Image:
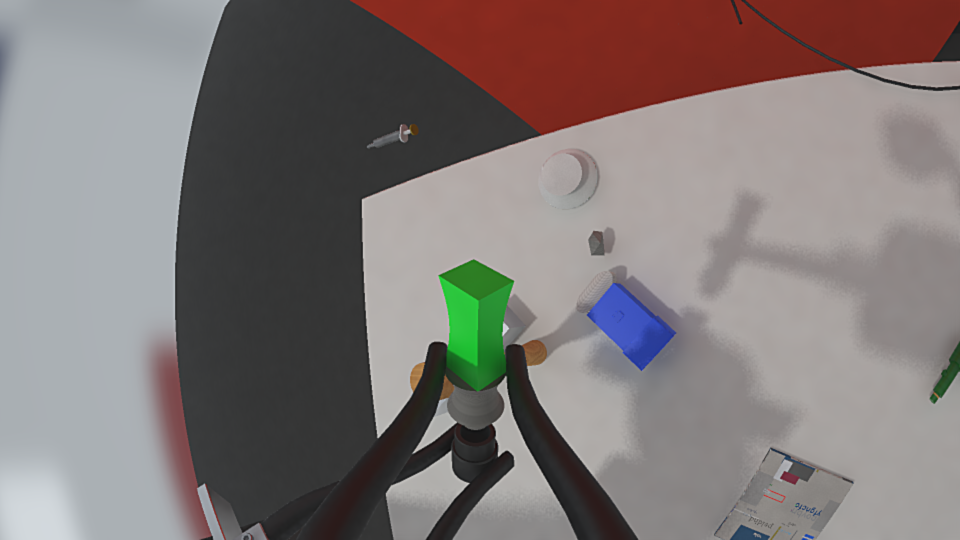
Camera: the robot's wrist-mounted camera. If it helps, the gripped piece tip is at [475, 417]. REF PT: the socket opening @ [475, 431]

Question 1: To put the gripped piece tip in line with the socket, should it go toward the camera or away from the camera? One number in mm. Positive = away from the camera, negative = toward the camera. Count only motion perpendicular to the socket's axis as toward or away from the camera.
1.6
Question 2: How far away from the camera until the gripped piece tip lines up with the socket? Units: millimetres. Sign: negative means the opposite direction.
1.6
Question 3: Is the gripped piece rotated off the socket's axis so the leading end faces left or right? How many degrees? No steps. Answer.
Right, 1°
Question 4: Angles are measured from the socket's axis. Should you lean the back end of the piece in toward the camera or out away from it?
away
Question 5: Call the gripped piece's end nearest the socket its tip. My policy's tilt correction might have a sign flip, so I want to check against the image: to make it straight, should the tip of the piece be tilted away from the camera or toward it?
The tip should be tilted toward the camera.
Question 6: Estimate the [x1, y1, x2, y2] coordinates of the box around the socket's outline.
[459, 420, 490, 442]
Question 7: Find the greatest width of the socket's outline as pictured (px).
30 px
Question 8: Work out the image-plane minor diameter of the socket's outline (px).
22 px
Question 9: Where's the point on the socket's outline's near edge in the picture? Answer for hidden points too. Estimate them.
[474, 442]
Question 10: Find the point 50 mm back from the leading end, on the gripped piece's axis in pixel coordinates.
[475, 311]
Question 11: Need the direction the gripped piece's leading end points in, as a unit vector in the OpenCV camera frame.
[-0.01, 0.86, 0.52]
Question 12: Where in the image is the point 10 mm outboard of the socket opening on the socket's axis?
[475, 414]
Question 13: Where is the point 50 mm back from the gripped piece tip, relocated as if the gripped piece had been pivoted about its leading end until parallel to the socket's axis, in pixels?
[478, 302]
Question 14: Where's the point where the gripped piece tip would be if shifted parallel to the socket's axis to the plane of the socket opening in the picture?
[475, 434]
